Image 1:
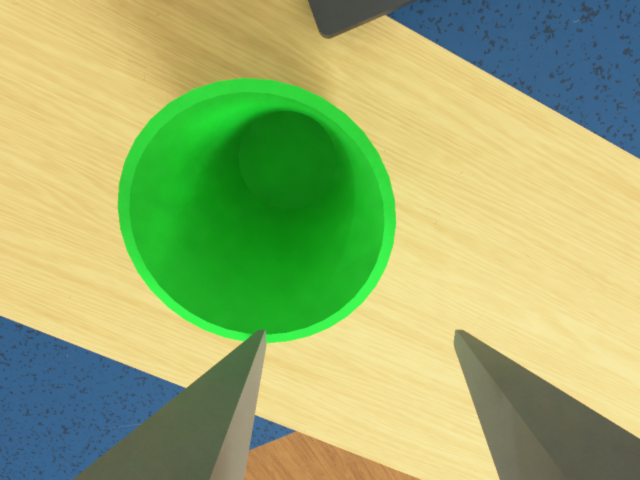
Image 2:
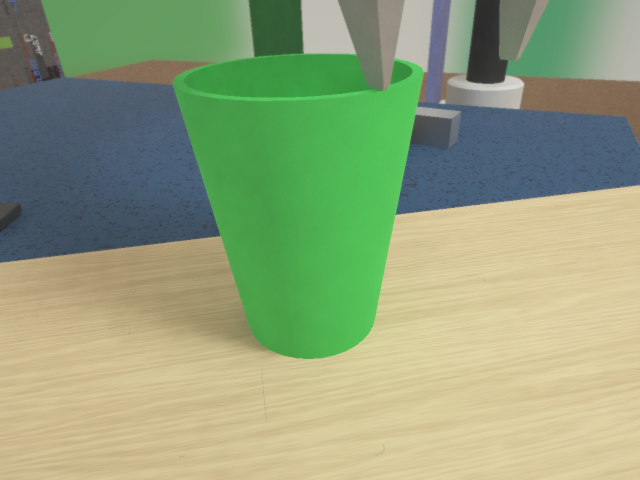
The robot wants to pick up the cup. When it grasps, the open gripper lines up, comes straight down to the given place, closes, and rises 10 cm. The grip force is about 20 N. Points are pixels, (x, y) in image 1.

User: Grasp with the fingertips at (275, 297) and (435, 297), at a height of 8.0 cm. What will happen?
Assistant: A finger hits the cup on the way in.
